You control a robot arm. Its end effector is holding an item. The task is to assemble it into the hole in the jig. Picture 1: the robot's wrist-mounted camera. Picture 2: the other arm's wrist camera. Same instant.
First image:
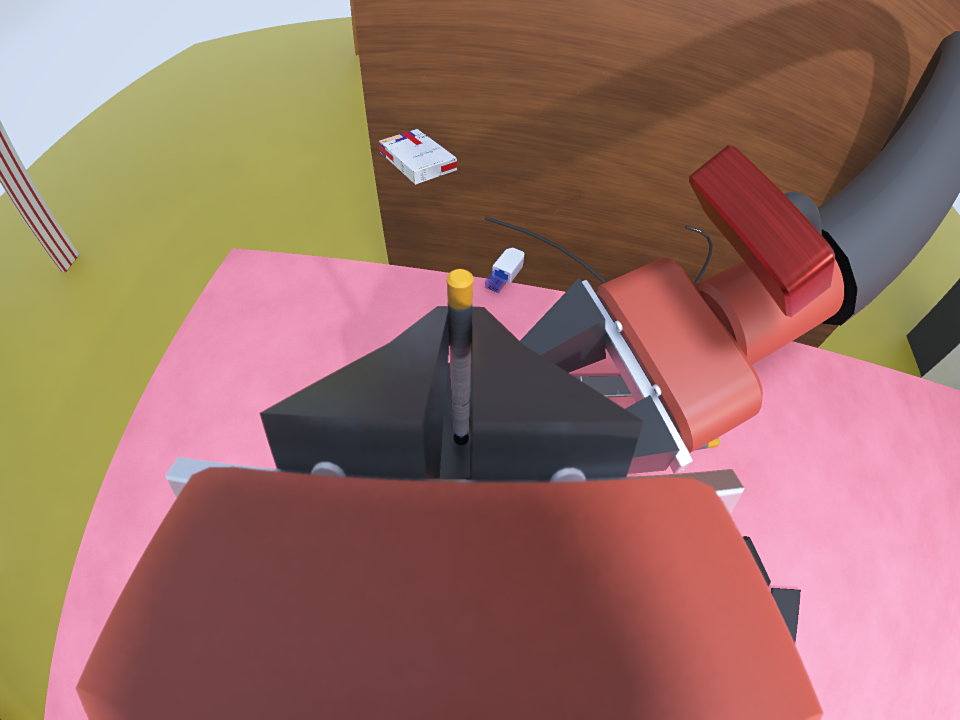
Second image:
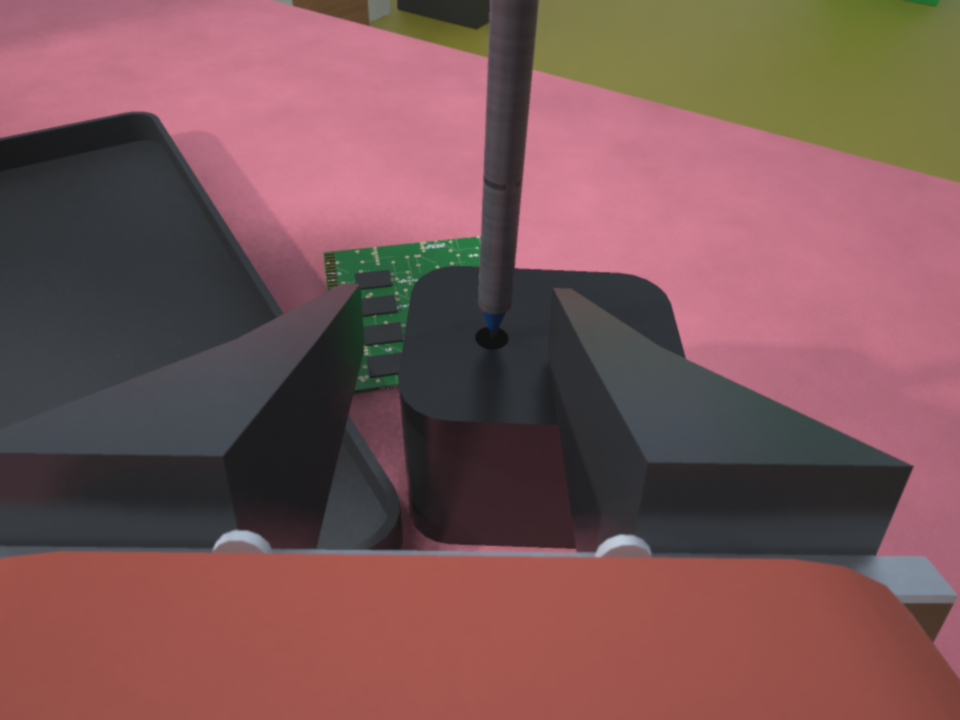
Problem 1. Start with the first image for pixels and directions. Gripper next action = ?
It's lined up and straight, so push it straight in.
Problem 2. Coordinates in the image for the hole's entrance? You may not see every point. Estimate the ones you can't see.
(461, 438)
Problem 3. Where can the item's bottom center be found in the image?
(461, 437)
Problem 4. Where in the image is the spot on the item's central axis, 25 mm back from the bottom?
(460, 414)
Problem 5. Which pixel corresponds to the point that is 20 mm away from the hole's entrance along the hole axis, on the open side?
(460, 419)
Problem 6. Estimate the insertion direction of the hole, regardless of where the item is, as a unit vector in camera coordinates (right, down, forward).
[-0.03, 0.55, 0.84]
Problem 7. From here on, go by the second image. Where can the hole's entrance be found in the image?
(491, 337)
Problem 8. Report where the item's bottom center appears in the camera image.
(492, 337)
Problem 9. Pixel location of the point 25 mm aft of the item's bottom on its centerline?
(498, 244)
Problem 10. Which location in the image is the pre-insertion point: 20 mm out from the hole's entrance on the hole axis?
(496, 265)
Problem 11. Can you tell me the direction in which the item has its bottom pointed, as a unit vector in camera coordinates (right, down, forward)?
[-0.04, 0.69, 0.73]
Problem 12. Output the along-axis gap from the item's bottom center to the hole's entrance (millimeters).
0
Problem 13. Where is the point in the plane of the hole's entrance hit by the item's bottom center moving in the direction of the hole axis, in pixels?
(492, 338)
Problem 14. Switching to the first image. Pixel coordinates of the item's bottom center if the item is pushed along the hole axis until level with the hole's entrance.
(461, 437)
